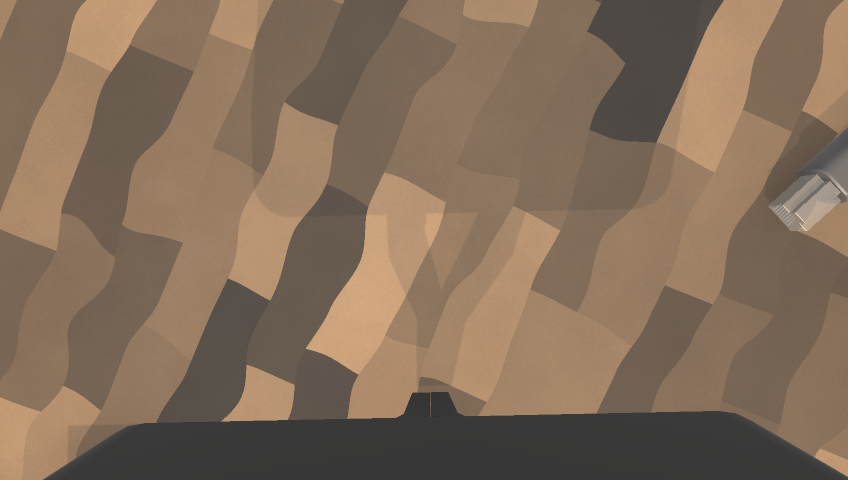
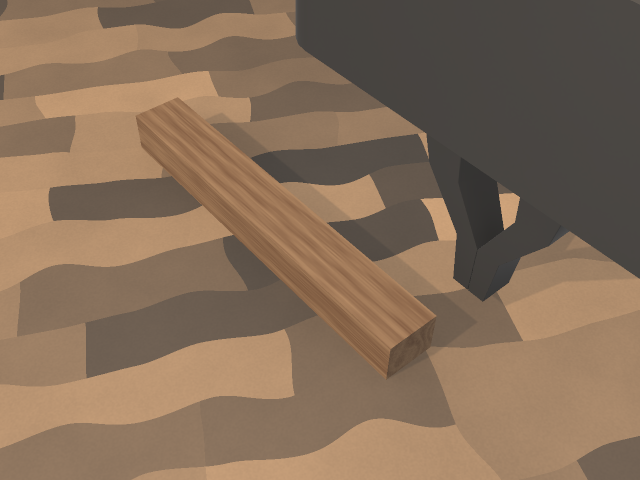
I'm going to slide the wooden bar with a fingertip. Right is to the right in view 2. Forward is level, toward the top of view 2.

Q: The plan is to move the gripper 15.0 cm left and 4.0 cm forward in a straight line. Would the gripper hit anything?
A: Yes.
